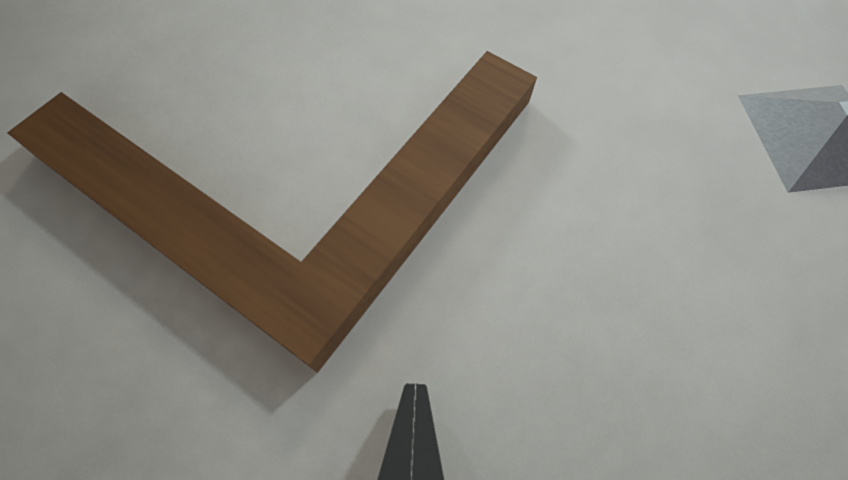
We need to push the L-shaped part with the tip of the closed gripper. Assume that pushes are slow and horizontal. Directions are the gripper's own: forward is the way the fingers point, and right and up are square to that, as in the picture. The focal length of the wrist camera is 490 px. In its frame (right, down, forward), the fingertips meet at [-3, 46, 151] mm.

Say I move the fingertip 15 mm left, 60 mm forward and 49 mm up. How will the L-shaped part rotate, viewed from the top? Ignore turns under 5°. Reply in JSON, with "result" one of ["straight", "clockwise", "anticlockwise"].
{"result": "anticlockwise"}
